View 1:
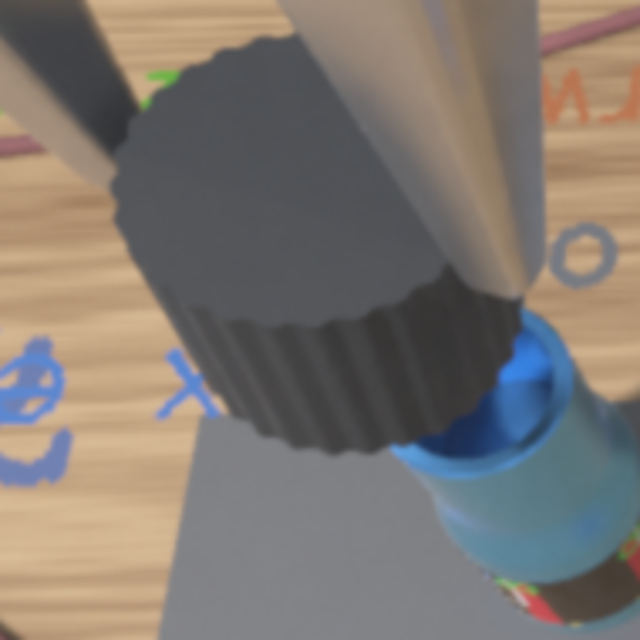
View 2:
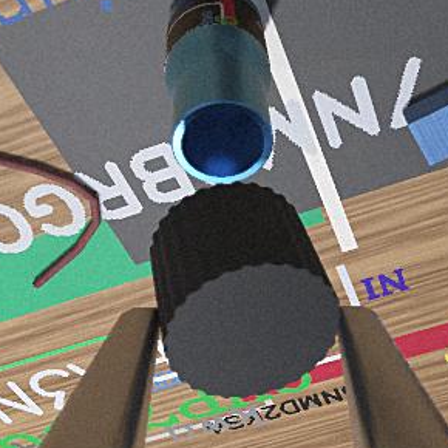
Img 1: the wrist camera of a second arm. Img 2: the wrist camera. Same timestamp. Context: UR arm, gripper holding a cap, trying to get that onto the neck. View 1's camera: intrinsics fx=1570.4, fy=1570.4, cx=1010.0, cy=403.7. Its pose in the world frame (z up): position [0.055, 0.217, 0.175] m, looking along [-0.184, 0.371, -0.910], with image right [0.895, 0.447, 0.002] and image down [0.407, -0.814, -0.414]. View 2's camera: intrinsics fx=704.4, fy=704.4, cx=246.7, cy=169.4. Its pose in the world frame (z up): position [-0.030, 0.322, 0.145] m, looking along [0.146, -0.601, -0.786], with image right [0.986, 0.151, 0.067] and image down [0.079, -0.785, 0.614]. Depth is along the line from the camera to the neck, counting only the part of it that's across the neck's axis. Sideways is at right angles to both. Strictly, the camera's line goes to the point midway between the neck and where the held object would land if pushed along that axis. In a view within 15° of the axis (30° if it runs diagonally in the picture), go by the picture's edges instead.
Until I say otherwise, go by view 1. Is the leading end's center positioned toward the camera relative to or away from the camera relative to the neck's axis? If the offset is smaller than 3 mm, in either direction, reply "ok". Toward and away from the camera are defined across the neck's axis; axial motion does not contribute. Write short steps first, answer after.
View 1: leading end at [362, 315], neck at [472, 385]
View 2: leading end at [227, 247], neck at [222, 144]
Let g be the gap along the axis, d the offset away from view 1's camera, and s the offset to the right in view 1
s ≈ -3.7 mm
In view 1 it looks 9.2 mm out along the axis: 0.52 g + 0.86 d + 0.02 s = 9.2
In view 2 it looks 16.0 mm out along the axis: 0.59 g - 0.45 d - 0.67 s = 16.0
Solving: g = 21.3 mm, d = -2.1 mm
So: ok
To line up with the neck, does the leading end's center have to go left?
No
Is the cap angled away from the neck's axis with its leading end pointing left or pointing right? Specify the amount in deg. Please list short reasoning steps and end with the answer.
Leading end at [362, 315]
10 mm back along its center line: [336, 246]
If it were straight, that would be at [311, 251]
The difference has a component of 23.2 px right
At about 14.35 px/mm, that's 23.2 / 14.35 = 1.6 mm
Its rear end leans asin(1.6 / 10) = 9° that way, so its leading end points left
So: 9° left
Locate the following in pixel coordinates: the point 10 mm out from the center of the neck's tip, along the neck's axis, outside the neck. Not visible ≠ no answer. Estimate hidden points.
[437, 336]
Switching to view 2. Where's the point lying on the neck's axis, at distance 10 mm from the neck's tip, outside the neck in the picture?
[225, 179]
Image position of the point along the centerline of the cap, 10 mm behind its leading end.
[240, 289]
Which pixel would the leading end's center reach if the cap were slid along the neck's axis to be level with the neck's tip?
[222, 163]
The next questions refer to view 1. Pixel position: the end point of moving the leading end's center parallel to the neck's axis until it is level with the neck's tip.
[450, 425]
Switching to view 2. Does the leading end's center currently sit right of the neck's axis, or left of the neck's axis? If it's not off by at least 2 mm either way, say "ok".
ok
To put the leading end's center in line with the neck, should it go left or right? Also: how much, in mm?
0.3 mm right
